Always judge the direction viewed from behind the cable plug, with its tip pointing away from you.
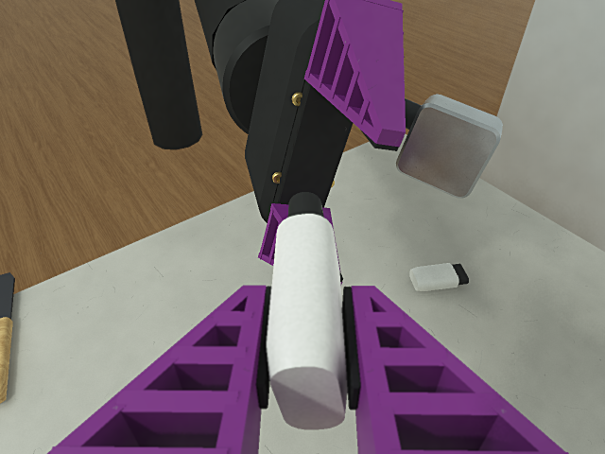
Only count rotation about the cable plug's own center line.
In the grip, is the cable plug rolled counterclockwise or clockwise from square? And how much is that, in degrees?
9 degrees counterclockwise
